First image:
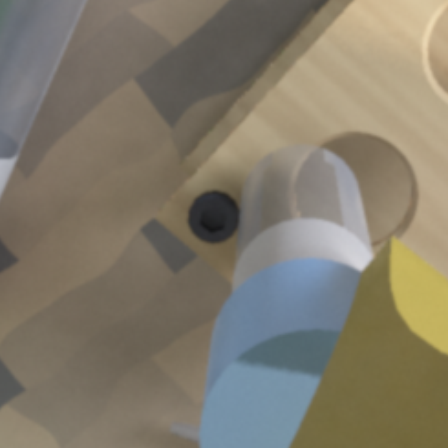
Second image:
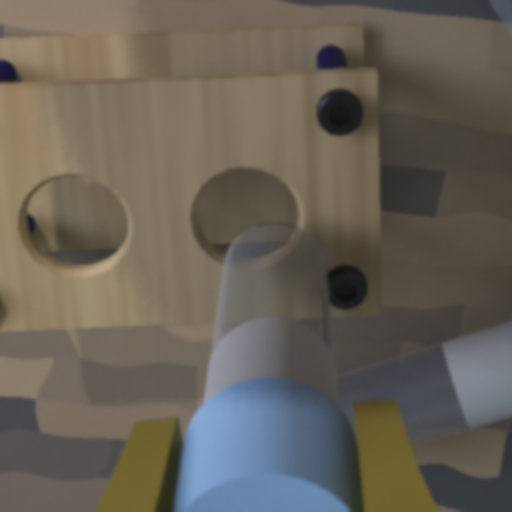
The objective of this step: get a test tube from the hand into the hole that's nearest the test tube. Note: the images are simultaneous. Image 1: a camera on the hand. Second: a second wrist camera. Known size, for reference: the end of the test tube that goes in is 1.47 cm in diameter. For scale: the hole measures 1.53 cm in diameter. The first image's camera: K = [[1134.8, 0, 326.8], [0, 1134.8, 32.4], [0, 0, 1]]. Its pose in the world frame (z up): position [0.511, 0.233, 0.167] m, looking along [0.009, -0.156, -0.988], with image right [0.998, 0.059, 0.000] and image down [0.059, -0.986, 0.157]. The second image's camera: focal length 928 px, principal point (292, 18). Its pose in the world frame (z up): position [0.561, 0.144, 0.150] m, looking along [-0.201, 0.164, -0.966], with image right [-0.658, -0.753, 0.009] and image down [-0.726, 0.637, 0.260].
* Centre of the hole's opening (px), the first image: (353, 195)
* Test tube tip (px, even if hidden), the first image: (300, 199)
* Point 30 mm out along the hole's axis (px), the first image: (360, 282)
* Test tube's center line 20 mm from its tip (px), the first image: (304, 261)
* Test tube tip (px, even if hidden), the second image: (275, 266)
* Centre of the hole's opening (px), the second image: (247, 218)
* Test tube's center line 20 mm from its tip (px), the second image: (273, 343)
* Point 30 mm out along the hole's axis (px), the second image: (237, 340)
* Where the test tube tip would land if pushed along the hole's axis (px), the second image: (275, 251)
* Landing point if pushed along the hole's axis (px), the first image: (301, 188)

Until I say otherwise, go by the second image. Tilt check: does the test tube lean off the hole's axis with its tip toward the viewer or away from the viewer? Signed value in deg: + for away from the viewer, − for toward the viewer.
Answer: 3

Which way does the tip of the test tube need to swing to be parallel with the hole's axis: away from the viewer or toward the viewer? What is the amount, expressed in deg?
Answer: 3 degrees toward

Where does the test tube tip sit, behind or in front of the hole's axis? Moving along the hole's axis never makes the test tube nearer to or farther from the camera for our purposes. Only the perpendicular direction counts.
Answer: Behind

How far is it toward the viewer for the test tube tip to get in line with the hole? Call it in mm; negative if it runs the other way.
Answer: 5.1
